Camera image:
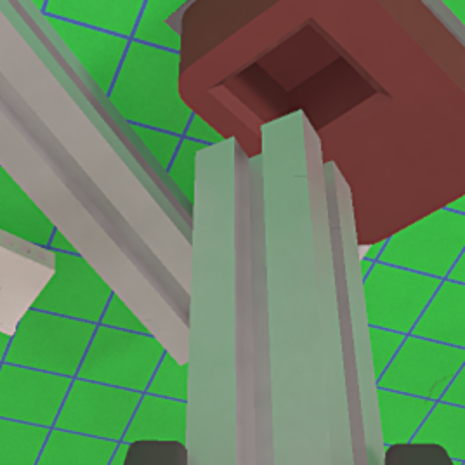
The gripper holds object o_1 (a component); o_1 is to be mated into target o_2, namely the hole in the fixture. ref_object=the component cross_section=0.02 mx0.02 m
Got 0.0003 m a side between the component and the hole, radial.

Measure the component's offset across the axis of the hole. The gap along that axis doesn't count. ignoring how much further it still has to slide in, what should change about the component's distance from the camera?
make it closer

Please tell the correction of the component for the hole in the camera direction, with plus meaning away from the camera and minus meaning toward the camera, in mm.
-1.3 mm

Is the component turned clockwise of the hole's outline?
Yes.

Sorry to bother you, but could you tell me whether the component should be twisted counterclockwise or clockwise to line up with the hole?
Counterclockwise

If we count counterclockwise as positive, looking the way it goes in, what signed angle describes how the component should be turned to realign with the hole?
14°

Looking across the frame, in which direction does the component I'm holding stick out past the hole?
To the left.

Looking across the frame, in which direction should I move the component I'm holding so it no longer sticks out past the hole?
To the right.

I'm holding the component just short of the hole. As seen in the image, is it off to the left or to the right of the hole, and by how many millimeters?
To the left, 5.7 mm
